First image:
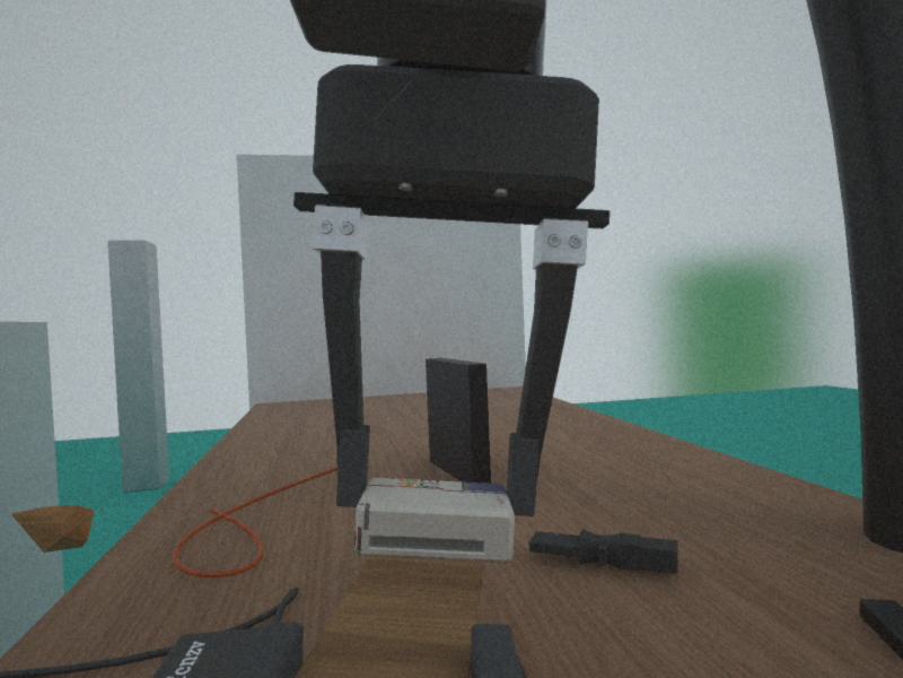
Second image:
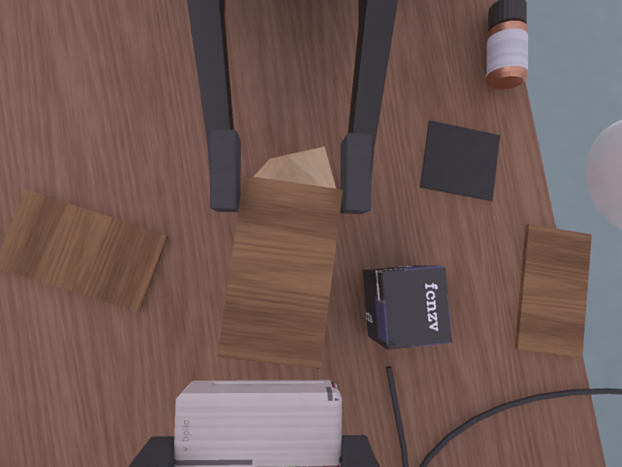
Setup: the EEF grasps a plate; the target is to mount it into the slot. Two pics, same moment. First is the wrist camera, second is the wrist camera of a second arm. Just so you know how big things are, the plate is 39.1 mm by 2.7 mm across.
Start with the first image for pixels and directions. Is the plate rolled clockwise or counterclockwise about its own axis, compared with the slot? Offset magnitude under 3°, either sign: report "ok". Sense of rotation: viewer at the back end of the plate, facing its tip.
ok

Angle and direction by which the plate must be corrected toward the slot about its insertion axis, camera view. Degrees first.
2.1° clockwise

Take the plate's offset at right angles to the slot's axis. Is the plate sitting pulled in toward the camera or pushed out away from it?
Pushed out away from the camera, 4 mm.

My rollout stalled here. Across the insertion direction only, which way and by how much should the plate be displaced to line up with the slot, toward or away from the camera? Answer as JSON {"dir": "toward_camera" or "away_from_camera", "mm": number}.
{"dir": "toward_camera", "mm": 4}

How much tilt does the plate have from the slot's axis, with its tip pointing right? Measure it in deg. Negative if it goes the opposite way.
+7.0

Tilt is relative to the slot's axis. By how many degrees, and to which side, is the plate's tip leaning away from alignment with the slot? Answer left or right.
7.0 degrees, right
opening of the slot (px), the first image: (426, 544)
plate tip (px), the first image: (426, 562)
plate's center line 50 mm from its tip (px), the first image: (396, 644)
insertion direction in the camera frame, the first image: [-0.01, -0.04, 1.00]
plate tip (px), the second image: (269, 362)
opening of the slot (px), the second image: (268, 383)
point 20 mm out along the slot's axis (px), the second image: (269, 328)
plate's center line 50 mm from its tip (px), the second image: (286, 231)
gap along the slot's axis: 0.7 cm
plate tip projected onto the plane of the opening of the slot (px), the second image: (269, 380)
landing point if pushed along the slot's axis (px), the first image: (426, 554)

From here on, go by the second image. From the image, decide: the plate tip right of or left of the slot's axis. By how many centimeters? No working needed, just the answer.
0.0 cm

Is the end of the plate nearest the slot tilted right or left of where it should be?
left

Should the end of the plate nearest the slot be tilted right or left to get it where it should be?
right
